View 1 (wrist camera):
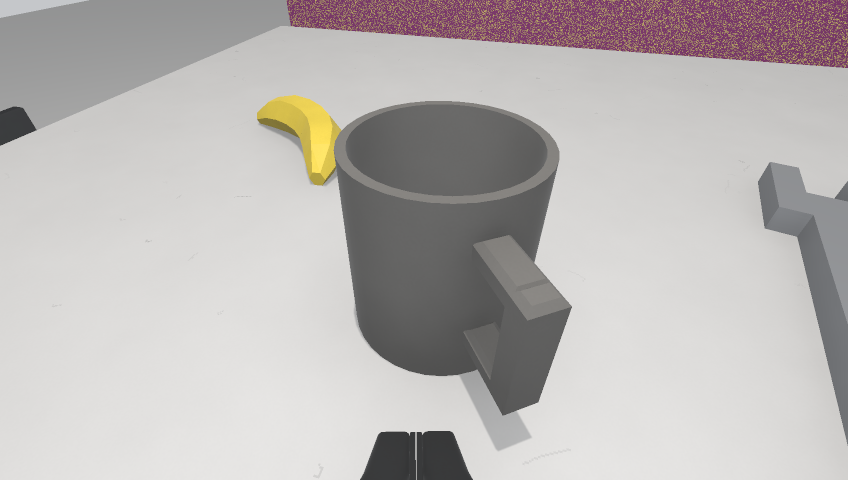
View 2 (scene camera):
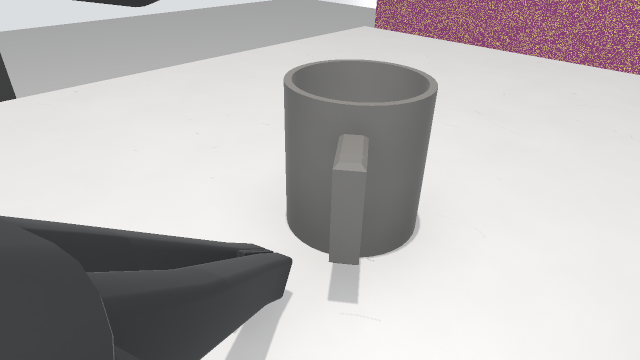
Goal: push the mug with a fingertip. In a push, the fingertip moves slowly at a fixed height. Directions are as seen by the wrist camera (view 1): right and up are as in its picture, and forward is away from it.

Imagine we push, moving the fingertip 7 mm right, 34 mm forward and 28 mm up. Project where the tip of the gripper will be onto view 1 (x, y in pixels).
[436, 334]

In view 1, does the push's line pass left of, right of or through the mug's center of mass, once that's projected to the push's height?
Through it

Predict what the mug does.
It slides along with almost no turn.

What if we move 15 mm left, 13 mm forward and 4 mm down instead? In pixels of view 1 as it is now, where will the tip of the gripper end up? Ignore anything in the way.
[370, 450]

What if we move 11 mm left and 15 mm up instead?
[378, 407]
